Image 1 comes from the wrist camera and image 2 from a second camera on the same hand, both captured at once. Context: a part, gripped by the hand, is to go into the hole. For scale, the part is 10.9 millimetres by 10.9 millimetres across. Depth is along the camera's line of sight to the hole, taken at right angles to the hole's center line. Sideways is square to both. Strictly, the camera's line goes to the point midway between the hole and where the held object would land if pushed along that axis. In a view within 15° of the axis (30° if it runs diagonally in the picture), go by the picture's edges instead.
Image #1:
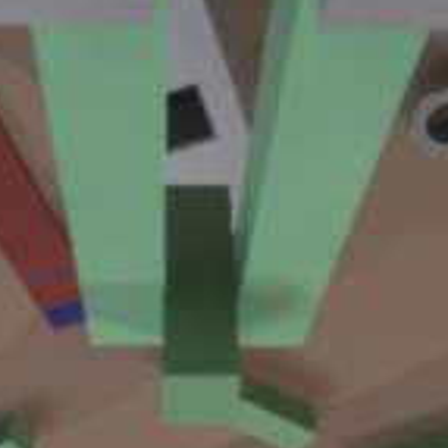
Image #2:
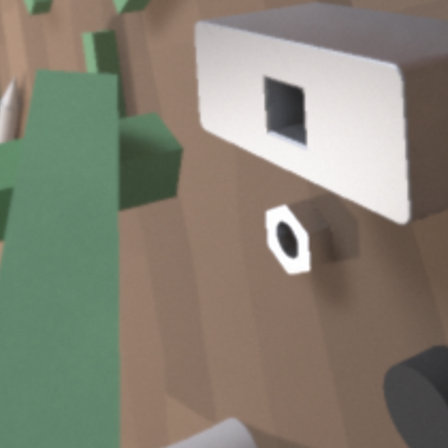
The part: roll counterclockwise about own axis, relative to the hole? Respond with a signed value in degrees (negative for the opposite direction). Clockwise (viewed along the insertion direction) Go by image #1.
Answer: -20.8
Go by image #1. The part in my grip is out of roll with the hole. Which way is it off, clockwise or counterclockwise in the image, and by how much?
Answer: Clockwise, by 20.8°.
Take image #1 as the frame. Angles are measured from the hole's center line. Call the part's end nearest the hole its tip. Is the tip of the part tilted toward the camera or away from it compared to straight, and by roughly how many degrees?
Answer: Toward the camera, 2.3°
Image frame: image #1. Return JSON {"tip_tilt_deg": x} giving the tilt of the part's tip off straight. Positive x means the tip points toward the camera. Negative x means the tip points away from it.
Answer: {"tip_tilt_deg": 2.3}
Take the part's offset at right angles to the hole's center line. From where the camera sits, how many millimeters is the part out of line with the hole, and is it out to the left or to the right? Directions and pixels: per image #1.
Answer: 3 mm, to the right
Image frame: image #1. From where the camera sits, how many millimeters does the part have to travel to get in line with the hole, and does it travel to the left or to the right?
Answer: 3 mm, to the left
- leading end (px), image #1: [196, 211]
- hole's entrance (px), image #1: [177, 120]
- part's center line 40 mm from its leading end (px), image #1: [200, 389]
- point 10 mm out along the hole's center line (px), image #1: [177, 151]
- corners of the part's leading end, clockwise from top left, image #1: [164, 184], [230, 185], [226, 236], [163, 235]
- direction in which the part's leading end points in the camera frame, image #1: [0.00, -0.79, 0.61]
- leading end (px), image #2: [166, 153]
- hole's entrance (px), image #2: [284, 111]
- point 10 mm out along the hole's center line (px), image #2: [243, 121]
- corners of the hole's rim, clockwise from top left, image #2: [265, 78], [302, 90], [305, 147], [268, 131]
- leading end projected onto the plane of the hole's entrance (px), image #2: [280, 124]
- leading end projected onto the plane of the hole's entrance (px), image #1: [195, 122]
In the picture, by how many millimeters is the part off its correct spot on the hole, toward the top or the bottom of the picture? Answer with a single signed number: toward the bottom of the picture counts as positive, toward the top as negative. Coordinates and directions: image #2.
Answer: +2 mm
